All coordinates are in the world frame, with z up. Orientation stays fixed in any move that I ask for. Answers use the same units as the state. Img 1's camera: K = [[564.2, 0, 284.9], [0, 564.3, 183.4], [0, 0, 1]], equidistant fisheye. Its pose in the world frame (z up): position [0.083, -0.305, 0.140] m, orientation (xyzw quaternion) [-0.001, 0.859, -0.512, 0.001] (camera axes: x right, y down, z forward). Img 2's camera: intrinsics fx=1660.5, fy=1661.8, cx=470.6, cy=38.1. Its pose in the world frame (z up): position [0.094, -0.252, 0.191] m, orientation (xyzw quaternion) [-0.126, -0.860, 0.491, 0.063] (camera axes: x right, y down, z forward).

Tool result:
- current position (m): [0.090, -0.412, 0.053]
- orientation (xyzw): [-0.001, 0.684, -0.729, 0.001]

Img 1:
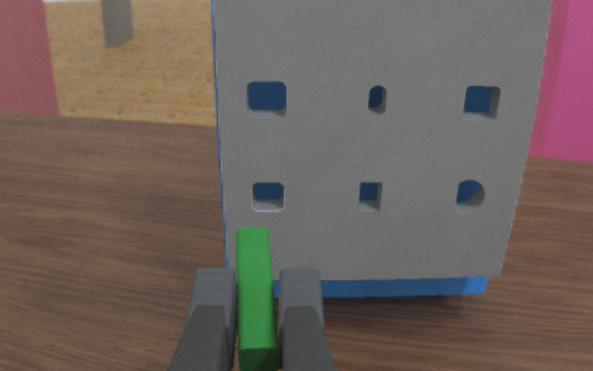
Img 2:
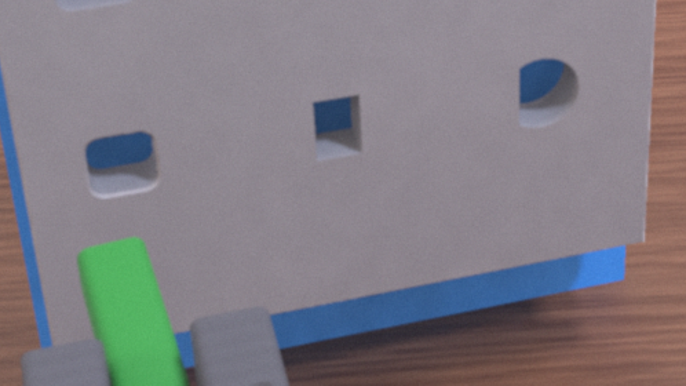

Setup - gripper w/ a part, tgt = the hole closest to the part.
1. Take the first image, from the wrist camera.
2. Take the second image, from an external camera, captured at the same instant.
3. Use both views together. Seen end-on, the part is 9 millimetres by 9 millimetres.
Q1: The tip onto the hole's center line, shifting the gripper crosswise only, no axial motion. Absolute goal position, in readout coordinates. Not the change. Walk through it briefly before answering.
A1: Now at [0.090, -0.412, 0.053]
Move by [-0.004, 0.000, 0.000]
x: 0.090 - 0.004 = 0.086
y: -0.412 + 0.000 = -0.412
z: 0.053 + 0.000 = 0.053
Final answer: [0.086, -0.412, 0.053]
